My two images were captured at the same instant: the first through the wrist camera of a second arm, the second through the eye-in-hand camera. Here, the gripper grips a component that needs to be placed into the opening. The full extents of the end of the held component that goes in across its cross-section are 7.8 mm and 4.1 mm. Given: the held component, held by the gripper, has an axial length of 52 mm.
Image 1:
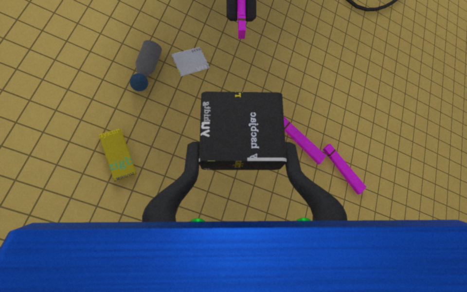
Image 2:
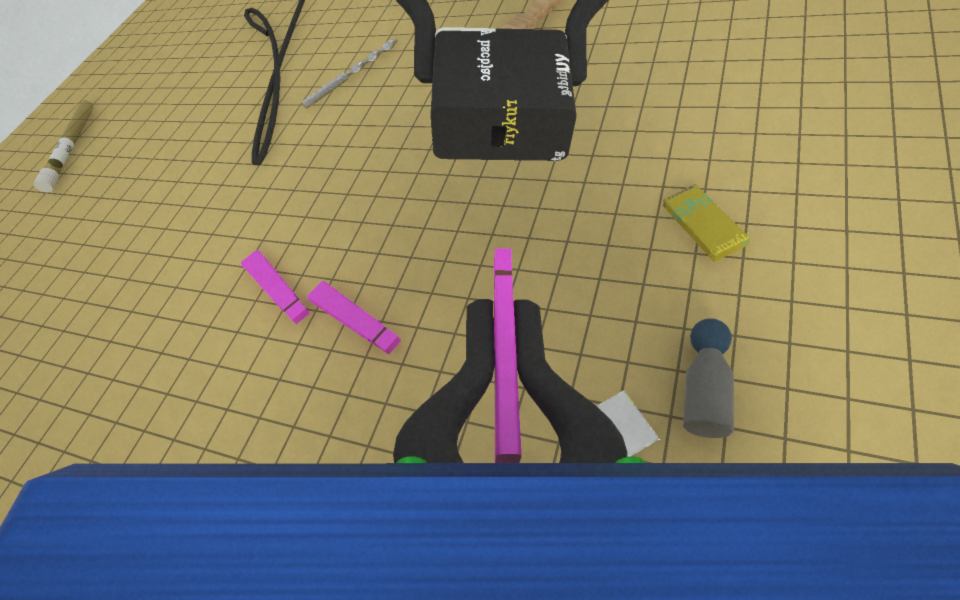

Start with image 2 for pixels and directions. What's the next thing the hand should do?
It's lined up and straight, so push it straight in.
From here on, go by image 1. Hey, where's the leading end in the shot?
(241, 34)
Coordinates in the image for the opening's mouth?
(242, 101)
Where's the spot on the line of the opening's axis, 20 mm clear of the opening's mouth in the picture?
(242, 68)
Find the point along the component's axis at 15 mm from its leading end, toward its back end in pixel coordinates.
(241, 13)
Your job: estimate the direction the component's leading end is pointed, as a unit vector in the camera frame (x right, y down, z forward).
[0.01, 0.95, -0.30]
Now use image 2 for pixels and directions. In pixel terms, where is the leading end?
(502, 256)
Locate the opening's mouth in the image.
(498, 136)
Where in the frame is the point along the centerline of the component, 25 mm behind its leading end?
(504, 345)
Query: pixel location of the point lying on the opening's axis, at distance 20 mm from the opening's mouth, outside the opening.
(500, 188)
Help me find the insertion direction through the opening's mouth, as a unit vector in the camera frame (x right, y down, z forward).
[-0.01, -0.86, 0.51]
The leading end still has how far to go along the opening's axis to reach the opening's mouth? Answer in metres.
0.043 m
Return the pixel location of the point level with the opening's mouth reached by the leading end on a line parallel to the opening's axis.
(498, 136)
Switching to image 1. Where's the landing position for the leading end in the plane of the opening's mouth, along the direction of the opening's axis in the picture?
(242, 101)
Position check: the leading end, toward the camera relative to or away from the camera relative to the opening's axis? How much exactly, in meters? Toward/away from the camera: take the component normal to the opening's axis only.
0.000 m
